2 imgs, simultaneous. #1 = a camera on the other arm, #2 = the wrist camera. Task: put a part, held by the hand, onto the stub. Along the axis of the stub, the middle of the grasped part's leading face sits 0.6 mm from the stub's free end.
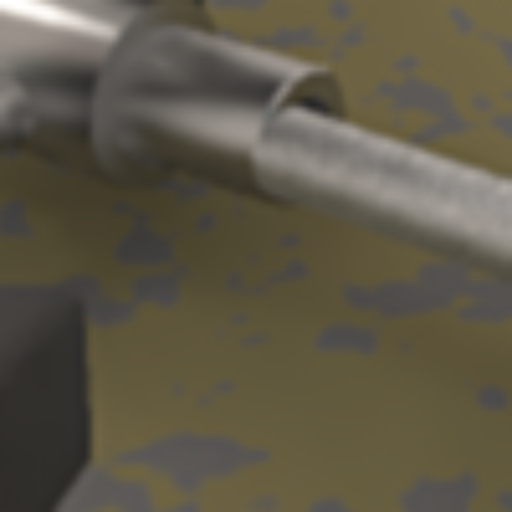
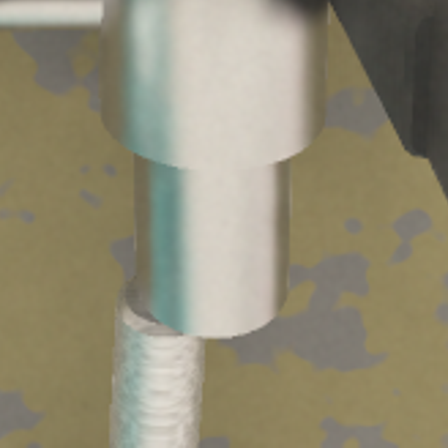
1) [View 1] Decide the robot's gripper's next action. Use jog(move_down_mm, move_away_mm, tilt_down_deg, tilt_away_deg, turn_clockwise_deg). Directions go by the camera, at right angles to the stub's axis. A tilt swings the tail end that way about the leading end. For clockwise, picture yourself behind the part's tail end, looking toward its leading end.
jog(1.8, -4.6, -2, 3, 0)
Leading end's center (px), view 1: [304, 138]
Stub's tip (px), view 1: [277, 147]
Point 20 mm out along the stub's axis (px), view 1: [126, 93]
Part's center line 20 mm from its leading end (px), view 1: [148, 90]
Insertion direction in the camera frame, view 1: [0.85, 0.27, -0.45]
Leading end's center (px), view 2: [211, 282]
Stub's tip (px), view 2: [162, 295]
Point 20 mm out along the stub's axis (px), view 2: [173, 100]
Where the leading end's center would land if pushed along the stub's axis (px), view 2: [211, 287]
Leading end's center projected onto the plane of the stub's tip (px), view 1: [309, 139]
